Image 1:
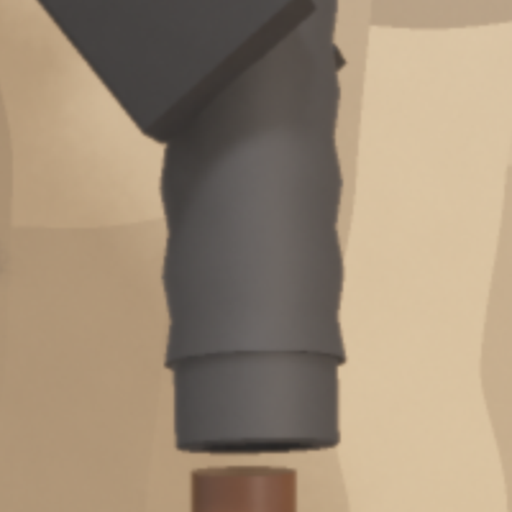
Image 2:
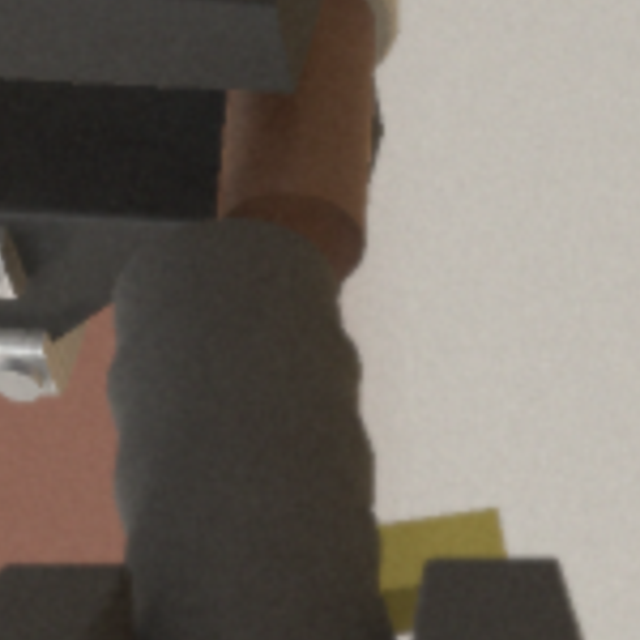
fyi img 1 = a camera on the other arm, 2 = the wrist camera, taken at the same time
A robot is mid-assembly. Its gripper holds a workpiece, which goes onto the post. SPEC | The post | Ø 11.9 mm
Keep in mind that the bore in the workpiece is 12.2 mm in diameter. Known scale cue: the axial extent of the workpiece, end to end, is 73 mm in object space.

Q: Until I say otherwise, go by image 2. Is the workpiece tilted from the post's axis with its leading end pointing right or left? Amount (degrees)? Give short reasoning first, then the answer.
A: Leading end at (225, 297)
30 mm back along its center line: (258, 602)
If it were straight, that would be at (196, 617)
The difference has a component of 60.4 px right
At about 13.93 px/mm, that's 60.4 / 13.93 = 4.3 mm
Its back end leans asin(4.3 / 30) = 8° that way, so its leading end points left
=> left, 8°

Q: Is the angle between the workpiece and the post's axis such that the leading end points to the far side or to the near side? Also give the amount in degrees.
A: far side, 4°

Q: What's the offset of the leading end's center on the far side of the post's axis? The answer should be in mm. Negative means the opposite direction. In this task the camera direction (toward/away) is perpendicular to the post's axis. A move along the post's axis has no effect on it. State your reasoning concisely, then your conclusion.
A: Image 2: leading end at (225, 297), post at (290, 244)
Image 1: leading end at (257, 447), post at (243, 471)
Let g be the gap along the axis, d the offset away from image 2's camera, and s the offset to the right in image 2
s ≈ -4.8 mm
In image 2 it looks 4.4 mm out along the axis: 0.75 g + 0.66 d + 0.01 s = 4.4
In image 1 it looks 1.5 mm across the axis (right is positive): 0.94 d + 0.34 s = 1.5
Solving: g = 3.0 mm, d = 3.3 mm
=> 3.3
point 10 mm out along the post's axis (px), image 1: (242, 380)
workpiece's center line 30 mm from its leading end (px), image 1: (250, 168)
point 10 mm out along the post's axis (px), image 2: (283, 344)
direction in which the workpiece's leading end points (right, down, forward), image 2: [-0.10, -0.81, 0.58]
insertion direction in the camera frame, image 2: [0.05, -0.85, 0.53]
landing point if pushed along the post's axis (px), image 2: (227, 267)
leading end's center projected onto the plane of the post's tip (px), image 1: (257, 475)
